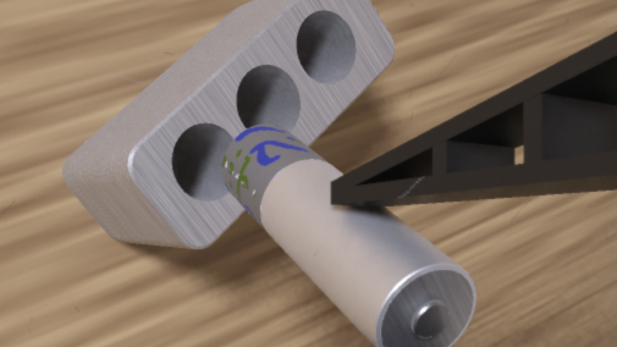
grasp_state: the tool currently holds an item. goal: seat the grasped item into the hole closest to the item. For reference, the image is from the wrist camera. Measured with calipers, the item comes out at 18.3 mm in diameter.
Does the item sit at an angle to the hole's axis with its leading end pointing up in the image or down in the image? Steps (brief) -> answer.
Leading end at (260, 163)
50 mm back along its center line: (378, 271)
If it were straight, that would be at (416, 149)
The difference has a component of 118.5 px down in the image
At about 5.99 px/mm, that's 118.5 / 5.99 = 19.8 mm
Its tail end leans asin(19.8 / 50) = 23° that way, so its leading end points up in the image
=> Up
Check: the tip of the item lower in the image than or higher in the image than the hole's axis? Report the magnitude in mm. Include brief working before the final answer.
Leading end at (260, 163), hole at (207, 162)
Gap along the axis ≈ 28.5 mm
Pushed straight in, it lands at (201, 168)
Its miss has a component of 5.8 px down in the image
Scale that way ≈ 4.07 px/mm
Offset = 5.8 / 4.07 = 1.4 mm
=> Lower, 1.4 mm
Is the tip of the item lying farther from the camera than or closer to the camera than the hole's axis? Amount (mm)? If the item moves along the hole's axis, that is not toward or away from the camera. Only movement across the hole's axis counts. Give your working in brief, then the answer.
Leading end at (260, 163), hole at (207, 162)
Gap along the axis ≈ 28.5 mm
Pushed straight in, it lands at (201, 168)
Its miss has a component of 6.8 px closer to the camera
Scale that way ≈ 3.59 px/mm
Offset = 6.8 / 3.59 = 1.9 mm
=> Closer, 1.9 mm
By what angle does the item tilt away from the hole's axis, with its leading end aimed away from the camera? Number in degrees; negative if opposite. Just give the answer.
8
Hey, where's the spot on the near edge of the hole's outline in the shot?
(172, 165)
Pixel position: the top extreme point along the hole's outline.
(203, 123)
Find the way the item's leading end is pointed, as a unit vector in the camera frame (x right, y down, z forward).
[-0.36, -0.46, 0.81]
